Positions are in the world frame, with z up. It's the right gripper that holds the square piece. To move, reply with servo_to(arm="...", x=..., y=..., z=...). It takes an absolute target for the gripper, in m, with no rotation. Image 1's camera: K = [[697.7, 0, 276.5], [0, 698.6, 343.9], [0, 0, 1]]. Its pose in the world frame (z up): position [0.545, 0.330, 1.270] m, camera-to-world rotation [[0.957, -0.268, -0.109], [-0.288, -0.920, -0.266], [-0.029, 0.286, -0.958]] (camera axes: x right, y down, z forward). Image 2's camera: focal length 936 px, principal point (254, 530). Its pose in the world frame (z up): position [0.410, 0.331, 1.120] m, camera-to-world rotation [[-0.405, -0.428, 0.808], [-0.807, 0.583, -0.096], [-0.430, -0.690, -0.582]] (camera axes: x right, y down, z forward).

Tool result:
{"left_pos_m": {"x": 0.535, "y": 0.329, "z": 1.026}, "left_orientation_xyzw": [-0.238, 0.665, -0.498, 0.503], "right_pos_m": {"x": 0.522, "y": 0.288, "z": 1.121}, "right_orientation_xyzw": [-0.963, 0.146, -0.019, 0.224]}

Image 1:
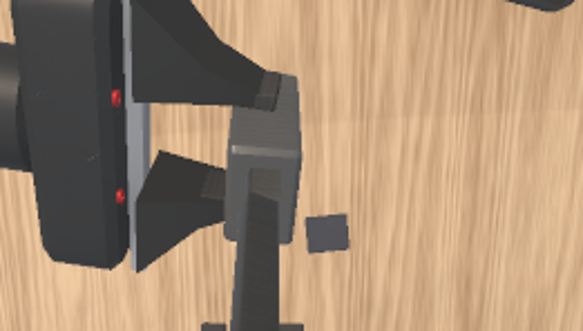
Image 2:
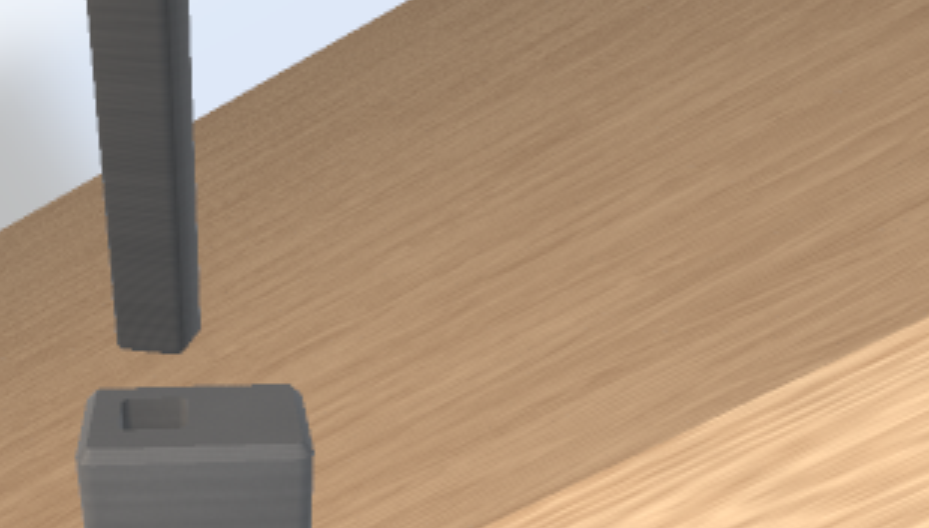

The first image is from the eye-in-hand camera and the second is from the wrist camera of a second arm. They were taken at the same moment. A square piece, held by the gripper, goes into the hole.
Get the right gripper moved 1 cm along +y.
servo_to(arm="right", x=0.522, y=0.298, z=1.121)
